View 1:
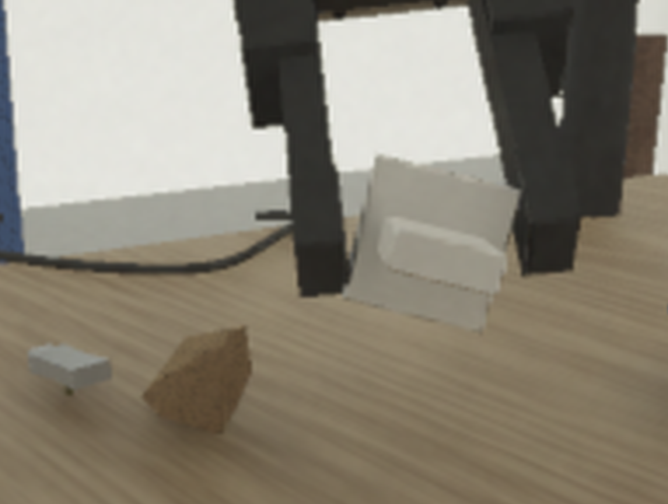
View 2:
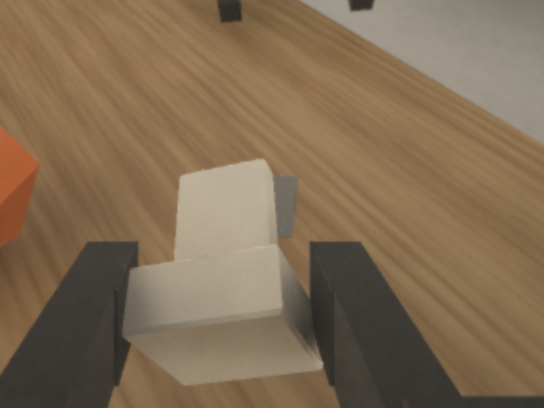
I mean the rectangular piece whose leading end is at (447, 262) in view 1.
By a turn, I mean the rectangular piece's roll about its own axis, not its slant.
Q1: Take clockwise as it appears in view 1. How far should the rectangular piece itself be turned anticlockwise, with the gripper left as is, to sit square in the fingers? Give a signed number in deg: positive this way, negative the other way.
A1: 19.6
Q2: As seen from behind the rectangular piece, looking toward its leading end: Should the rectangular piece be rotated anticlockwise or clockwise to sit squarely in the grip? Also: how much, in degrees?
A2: 19.6 deg clockwise
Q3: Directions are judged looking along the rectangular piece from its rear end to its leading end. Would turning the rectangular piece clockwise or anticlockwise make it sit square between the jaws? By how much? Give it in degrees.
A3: 19.6 deg clockwise
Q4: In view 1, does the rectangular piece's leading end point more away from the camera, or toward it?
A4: Toward
